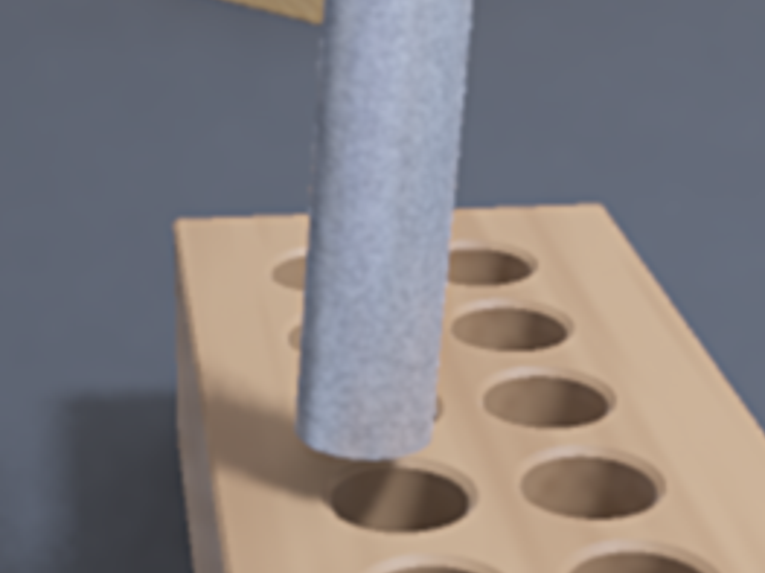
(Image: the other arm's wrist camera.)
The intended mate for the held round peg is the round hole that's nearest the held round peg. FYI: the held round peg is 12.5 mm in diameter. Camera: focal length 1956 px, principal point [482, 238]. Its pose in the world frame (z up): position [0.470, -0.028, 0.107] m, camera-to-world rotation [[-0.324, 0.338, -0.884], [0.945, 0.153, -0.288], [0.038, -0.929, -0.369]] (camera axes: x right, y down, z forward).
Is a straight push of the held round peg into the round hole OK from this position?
Not yet. Tilt the held round peg's rear end 3.3° left and 5.4° closer to the camera, pivoting on its bottom. Move the held round peg 3.4 mm right and 3.0 mm closer to the camera. Then push it straight in.
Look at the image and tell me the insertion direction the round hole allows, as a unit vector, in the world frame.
[0.00, 0.00, -1.00]
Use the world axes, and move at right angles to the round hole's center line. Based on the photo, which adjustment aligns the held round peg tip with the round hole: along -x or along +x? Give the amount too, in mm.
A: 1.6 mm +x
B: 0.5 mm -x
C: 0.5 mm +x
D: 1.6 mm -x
A
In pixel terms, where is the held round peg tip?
[363, 431]
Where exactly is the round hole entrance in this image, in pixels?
[399, 493]
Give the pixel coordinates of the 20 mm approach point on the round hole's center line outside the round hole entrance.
[405, 288]
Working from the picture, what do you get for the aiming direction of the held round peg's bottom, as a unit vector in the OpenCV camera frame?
[-0.09, 0.96, 0.28]
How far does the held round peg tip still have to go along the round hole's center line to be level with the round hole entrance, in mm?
4.6 mm
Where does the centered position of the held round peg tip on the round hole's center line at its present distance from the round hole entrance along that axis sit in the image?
[401, 448]
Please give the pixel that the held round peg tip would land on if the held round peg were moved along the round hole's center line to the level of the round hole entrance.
[362, 476]
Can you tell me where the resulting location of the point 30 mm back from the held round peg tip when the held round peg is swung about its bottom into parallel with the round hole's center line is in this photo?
[368, 114]
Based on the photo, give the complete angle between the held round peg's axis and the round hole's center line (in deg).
6.3°
